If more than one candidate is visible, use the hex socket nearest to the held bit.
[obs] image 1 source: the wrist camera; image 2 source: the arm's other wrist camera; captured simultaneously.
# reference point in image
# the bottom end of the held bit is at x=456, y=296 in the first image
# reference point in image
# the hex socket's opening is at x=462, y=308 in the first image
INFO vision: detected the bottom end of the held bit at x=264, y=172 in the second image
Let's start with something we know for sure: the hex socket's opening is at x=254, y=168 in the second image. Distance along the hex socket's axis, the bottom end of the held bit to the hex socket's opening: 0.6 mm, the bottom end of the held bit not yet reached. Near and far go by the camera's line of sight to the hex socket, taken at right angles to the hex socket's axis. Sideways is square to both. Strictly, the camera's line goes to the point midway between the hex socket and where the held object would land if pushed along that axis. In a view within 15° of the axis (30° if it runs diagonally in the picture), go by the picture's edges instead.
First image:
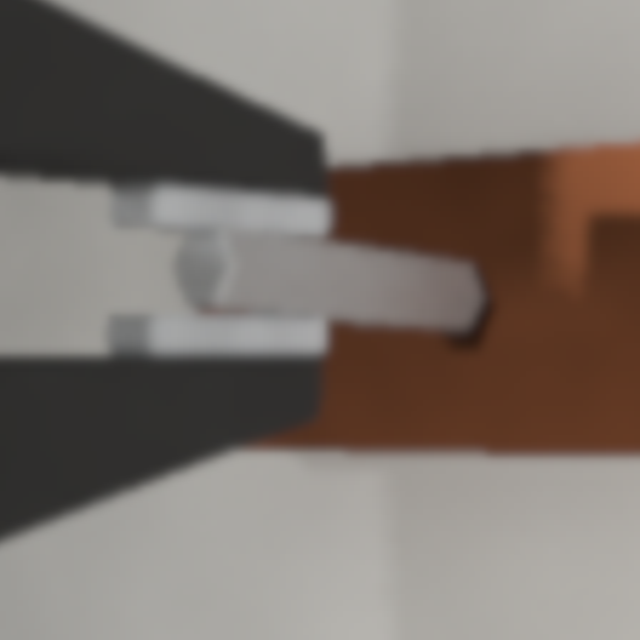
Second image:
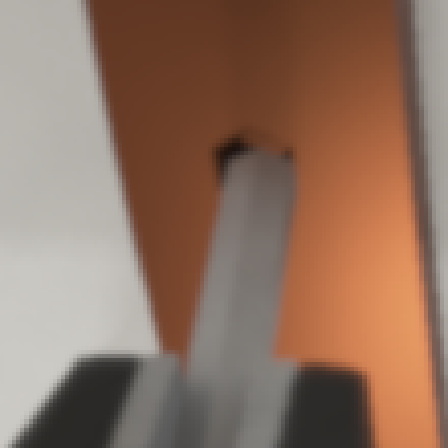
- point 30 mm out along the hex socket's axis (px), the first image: x=187, y=302
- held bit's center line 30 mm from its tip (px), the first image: x=238, y=270
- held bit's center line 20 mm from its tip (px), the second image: x=227, y=385
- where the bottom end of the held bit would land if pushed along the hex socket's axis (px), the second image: x=266, y=167
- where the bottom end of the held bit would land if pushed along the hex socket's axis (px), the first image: x=461, y=296
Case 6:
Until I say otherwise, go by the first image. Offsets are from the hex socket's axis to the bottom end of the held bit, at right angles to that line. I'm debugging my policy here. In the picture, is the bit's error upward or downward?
Upward
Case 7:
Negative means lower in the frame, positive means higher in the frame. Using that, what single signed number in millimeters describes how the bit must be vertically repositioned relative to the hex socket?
-0.9 mm
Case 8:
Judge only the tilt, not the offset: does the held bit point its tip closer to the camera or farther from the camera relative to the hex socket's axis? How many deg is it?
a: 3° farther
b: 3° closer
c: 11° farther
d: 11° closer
c
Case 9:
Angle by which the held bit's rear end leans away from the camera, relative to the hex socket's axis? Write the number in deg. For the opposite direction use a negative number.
-11
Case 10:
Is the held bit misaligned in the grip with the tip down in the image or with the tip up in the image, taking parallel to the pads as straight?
down
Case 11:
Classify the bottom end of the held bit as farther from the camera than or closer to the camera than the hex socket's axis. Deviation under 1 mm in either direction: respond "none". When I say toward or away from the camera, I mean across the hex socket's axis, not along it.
none
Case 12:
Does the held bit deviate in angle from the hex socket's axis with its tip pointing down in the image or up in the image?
down
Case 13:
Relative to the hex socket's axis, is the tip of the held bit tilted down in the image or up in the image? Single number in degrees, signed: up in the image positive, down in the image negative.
-2
